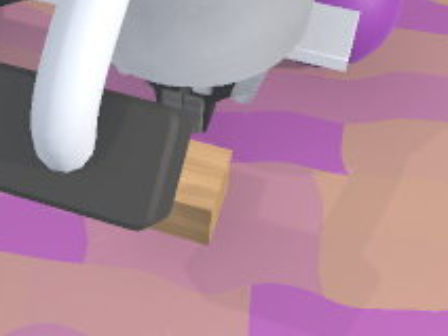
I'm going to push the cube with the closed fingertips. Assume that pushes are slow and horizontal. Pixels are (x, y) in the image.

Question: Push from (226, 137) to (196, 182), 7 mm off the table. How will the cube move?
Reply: It slides along with almost no turn.

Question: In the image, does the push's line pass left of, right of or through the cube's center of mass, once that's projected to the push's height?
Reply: Through it

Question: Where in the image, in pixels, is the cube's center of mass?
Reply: (185, 189)
